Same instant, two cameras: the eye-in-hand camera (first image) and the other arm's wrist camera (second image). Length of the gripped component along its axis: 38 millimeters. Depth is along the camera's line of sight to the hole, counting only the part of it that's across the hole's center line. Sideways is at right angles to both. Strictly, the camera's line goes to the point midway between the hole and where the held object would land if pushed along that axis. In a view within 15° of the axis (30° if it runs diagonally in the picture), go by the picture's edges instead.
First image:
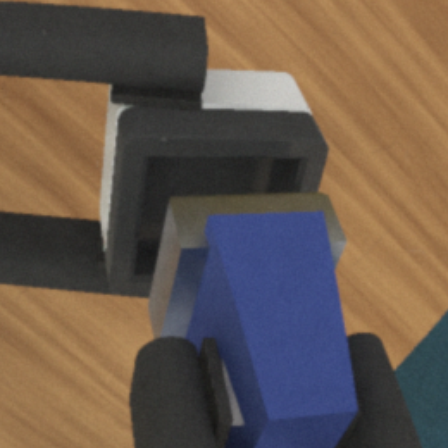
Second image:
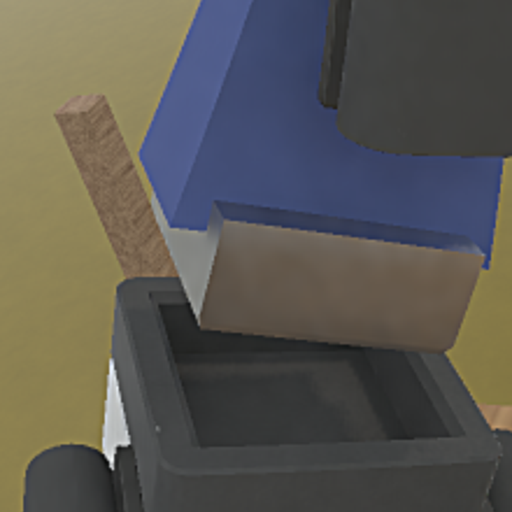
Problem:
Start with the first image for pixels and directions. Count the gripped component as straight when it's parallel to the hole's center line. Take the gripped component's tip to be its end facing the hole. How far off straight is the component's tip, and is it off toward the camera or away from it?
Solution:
8°, toward the camera
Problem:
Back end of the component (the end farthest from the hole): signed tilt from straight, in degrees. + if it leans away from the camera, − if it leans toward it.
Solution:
8°
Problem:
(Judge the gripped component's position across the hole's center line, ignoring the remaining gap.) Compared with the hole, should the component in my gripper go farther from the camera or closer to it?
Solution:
It should go farther from the camera.
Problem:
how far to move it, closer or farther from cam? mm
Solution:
farther, 2 mm
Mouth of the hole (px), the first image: (215, 222)
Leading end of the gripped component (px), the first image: (233, 247)
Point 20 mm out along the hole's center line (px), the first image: (238, 304)
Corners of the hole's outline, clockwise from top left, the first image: (149, 159), (302, 162), (272, 277), (134, 278)
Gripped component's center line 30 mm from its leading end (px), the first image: (277, 406)
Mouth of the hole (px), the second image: (299, 359)
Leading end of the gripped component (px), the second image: (290, 281)
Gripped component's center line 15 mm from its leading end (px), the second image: (329, 142)
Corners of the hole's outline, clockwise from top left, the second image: (158, 295), (375, 293), (454, 430), (201, 440)
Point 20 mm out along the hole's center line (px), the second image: (329, 185)
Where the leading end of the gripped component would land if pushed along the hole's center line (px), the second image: (278, 354)
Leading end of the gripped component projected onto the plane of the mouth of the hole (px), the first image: (223, 213)
